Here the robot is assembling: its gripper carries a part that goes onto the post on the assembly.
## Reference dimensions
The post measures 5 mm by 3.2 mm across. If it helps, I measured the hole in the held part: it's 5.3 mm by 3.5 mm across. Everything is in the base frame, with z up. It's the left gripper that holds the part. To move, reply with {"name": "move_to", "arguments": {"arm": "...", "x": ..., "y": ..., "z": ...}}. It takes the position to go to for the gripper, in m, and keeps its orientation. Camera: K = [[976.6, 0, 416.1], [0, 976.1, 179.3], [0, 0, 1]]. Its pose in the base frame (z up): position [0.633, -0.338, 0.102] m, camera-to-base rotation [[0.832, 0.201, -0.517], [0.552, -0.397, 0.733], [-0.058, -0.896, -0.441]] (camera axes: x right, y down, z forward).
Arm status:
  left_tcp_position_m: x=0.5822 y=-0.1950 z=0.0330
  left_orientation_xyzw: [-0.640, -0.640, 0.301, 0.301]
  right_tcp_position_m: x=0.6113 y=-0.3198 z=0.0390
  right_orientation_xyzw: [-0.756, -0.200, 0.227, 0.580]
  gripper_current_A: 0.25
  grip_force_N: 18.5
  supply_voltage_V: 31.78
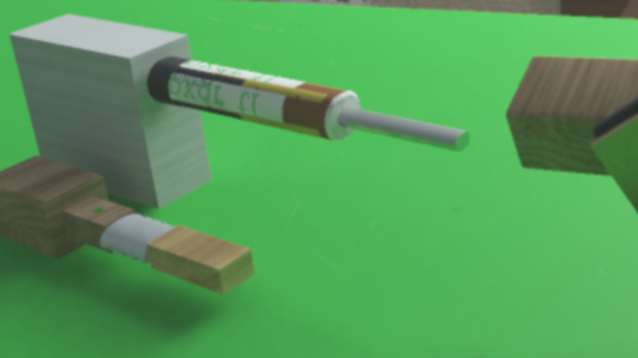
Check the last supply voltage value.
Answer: 31.78 V

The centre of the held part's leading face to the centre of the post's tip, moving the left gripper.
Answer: {"name": "move_to", "arguments": {"arm": "left", "x": 0.5704, "y": -0.1980, "z": 0.0262}}
